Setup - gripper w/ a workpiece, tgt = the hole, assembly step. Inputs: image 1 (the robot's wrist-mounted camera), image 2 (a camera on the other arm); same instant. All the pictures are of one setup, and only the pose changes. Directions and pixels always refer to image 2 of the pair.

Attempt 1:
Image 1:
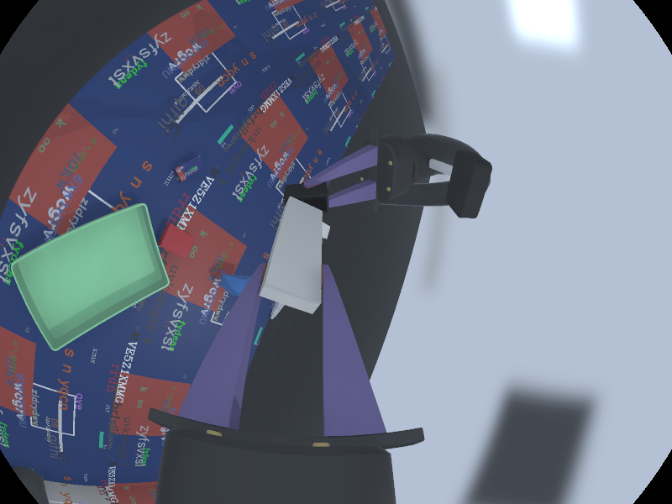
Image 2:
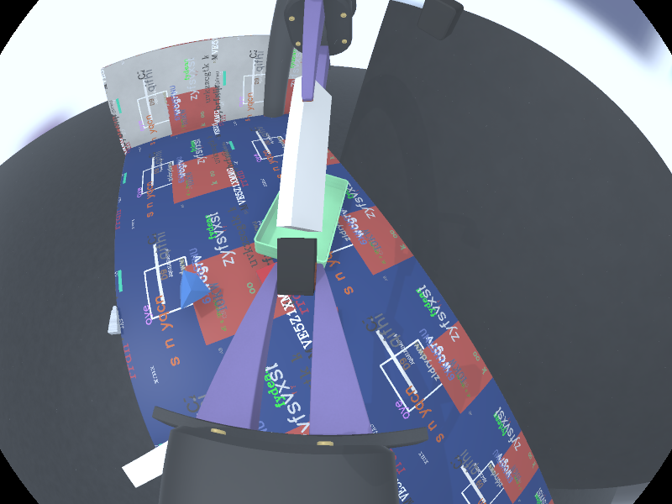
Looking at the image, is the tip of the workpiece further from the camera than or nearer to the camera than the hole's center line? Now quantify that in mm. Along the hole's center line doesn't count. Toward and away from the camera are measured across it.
Further, 2.7 mm
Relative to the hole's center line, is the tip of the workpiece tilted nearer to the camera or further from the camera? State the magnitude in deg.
Nearer, 4°
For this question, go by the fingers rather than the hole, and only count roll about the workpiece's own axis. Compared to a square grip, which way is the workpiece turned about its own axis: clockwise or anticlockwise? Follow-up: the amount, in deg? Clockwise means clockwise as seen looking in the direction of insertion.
Clockwise, 26°
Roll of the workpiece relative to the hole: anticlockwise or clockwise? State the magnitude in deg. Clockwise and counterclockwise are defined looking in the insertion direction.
Clockwise, 32°
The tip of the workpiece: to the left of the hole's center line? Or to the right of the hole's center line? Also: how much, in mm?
Right, 0.4 mm
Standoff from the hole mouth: 5.6 mm

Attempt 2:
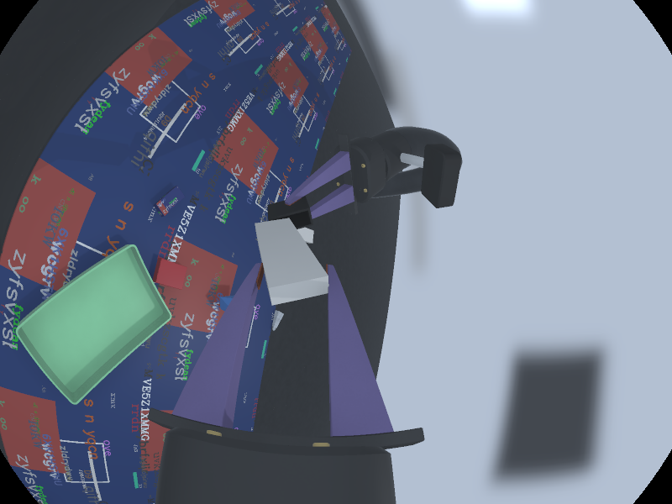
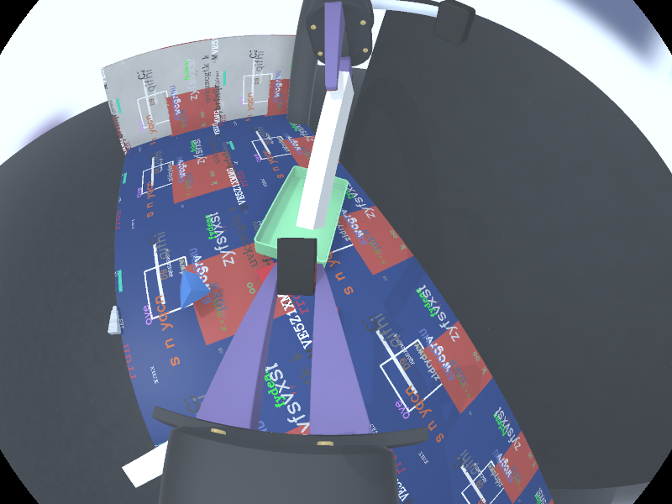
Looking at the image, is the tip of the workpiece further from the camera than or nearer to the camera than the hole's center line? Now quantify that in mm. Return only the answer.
Further, 17.0 mm
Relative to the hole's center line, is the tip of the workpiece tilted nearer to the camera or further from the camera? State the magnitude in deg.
Further, 9°
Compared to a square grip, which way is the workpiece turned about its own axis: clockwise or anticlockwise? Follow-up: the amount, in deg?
Anticlockwise, 4°
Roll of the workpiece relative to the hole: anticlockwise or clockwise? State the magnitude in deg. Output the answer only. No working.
Clockwise, 11°
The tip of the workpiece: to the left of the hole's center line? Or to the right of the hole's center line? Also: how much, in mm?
Right, 7.4 mm
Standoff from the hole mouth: 8.1 mm

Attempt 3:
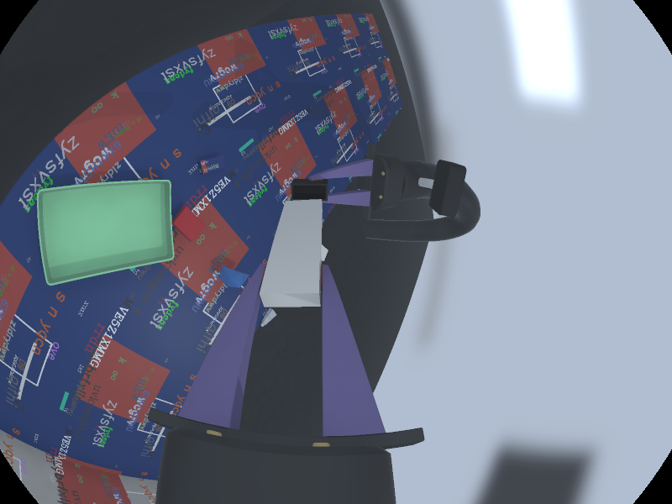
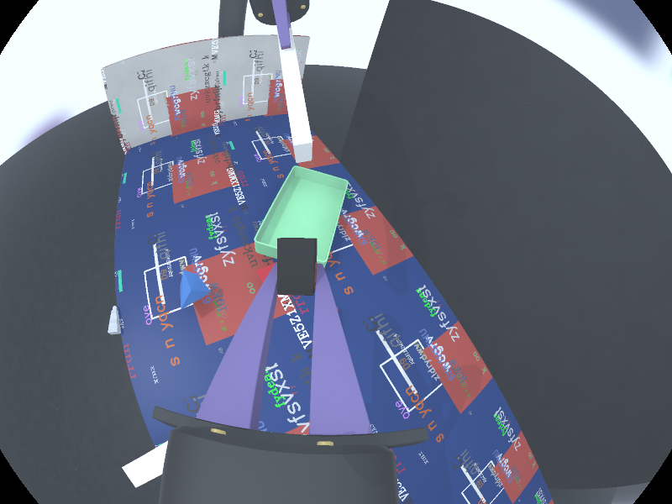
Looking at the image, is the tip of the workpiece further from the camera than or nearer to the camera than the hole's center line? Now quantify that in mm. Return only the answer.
Further, 2.3 mm
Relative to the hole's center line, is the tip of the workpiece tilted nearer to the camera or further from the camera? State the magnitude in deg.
Nearer, 2°
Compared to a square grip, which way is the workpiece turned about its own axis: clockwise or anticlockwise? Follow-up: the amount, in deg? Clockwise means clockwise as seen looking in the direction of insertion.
Anticlockwise, 4°
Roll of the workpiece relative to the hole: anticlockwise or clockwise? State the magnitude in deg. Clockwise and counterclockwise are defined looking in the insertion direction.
Anticlockwise, 4°
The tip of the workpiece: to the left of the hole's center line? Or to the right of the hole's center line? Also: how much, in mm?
Right, 0.4 mm
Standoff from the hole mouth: 55.8 mm

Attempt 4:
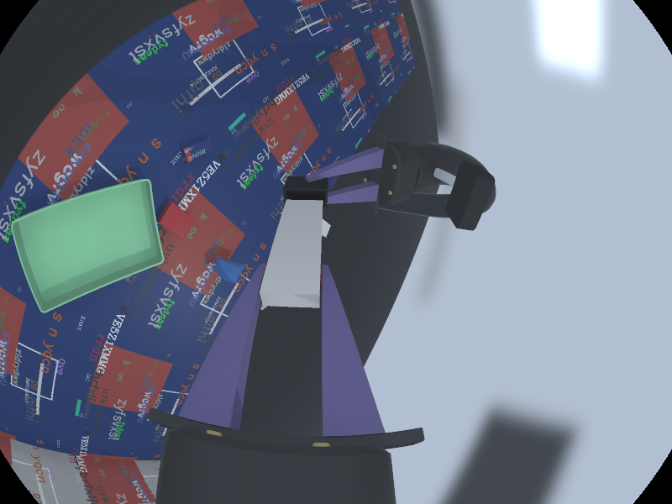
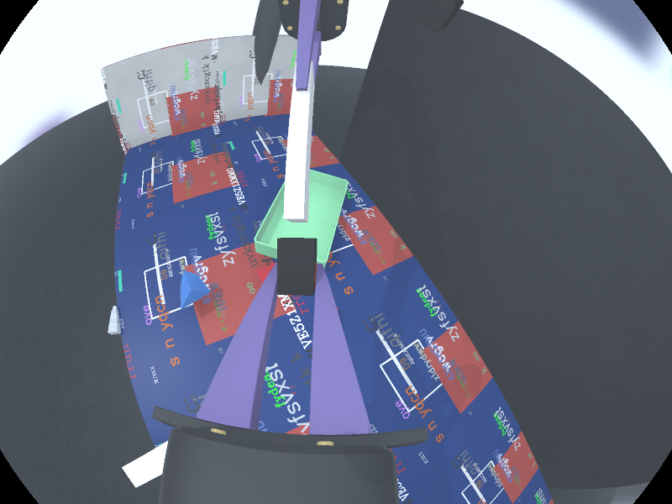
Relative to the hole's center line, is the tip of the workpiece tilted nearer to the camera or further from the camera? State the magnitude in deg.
0°
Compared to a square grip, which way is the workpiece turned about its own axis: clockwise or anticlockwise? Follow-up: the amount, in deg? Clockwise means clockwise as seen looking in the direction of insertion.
0°
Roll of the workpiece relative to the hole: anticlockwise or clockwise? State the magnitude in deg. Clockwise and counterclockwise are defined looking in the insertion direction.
0°
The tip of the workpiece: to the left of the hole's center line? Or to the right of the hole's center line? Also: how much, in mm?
Left, 1.9 mm
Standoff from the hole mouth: 10.8 mm
